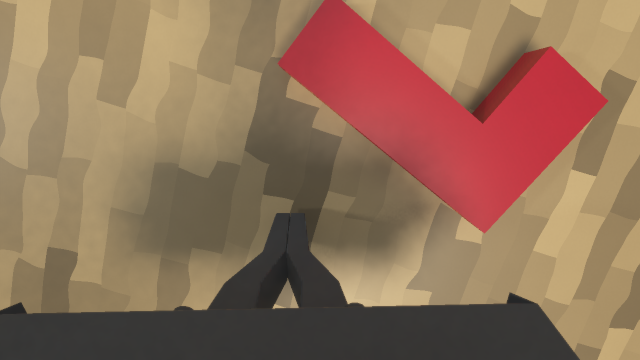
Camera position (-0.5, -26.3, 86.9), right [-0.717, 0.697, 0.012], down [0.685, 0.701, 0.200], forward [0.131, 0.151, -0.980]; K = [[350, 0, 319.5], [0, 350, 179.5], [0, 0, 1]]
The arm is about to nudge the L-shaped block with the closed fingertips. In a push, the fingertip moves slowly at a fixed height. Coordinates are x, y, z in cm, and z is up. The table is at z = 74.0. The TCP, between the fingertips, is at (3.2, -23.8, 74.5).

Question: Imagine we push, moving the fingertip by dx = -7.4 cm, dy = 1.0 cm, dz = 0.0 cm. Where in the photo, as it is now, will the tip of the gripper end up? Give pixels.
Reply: (460, 105)

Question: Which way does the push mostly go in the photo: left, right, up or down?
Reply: right

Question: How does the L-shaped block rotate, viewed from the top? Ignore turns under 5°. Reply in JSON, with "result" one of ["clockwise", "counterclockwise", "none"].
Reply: {"result": "none"}
